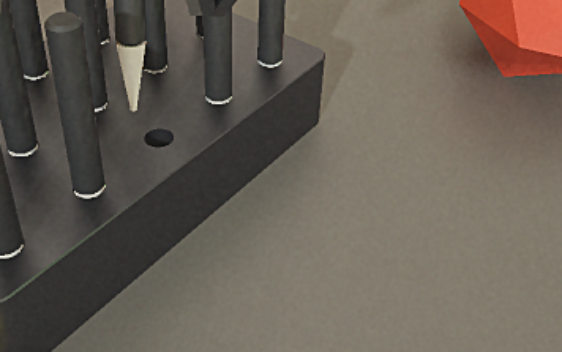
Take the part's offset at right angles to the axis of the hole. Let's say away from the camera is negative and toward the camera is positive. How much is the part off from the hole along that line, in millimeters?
-6.5 mm
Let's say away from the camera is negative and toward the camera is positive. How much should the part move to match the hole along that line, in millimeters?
+6.5 mm
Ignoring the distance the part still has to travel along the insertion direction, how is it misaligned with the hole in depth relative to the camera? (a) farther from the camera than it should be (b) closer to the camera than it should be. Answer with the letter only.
a
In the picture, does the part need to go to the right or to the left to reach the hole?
It needs to go to the right.
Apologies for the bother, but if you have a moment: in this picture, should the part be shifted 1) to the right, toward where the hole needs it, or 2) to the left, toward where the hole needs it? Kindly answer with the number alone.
1
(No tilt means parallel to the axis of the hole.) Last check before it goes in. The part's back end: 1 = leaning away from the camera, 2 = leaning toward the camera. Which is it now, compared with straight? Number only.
1
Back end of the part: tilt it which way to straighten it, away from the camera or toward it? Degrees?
Toward the camera, 8.7°
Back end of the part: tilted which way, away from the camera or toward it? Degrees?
Away from the camera, 8.7°
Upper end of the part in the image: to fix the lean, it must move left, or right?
left
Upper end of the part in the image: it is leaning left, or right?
right
